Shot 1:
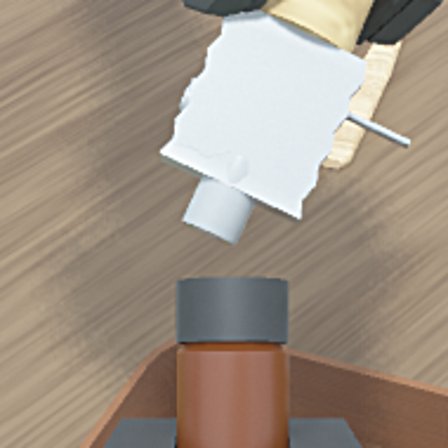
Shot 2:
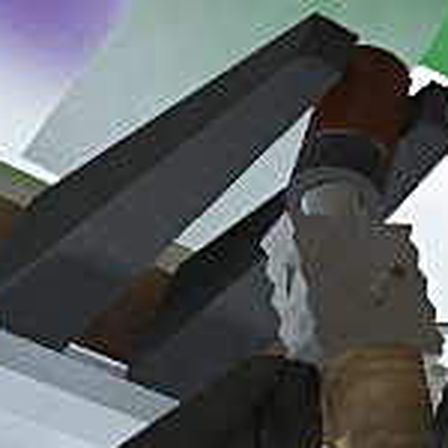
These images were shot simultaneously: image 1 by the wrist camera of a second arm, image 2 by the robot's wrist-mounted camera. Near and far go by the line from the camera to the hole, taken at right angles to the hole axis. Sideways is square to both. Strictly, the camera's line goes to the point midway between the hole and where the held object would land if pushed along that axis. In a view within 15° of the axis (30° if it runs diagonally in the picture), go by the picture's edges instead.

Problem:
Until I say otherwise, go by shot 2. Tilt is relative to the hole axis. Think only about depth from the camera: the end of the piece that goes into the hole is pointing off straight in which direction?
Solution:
Toward the camera

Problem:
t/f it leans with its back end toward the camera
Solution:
false
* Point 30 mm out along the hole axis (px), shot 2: [274, 413]
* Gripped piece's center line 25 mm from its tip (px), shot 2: [380, 402]

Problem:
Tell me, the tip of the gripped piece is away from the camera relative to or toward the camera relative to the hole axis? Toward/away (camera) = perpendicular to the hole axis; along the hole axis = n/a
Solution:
Toward

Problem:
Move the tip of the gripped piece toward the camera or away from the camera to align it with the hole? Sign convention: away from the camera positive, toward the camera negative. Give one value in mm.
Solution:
5.4
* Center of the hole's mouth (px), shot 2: [334, 201]
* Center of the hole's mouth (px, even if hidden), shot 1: [232, 281]
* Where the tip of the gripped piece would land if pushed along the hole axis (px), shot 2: [338, 166]
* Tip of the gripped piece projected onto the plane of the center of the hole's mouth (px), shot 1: [208, 285]

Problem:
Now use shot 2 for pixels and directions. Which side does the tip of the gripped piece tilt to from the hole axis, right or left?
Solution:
Left

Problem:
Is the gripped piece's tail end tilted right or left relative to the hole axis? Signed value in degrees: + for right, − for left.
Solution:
23
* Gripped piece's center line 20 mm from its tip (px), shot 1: [295, 46]
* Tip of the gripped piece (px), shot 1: [208, 234]
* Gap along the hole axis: 5.0 mm
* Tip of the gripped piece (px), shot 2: [329, 197]

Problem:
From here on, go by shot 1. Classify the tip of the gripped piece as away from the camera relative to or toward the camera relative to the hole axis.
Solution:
Away

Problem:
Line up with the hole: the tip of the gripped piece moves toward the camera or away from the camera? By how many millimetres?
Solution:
Toward, 4.9 mm
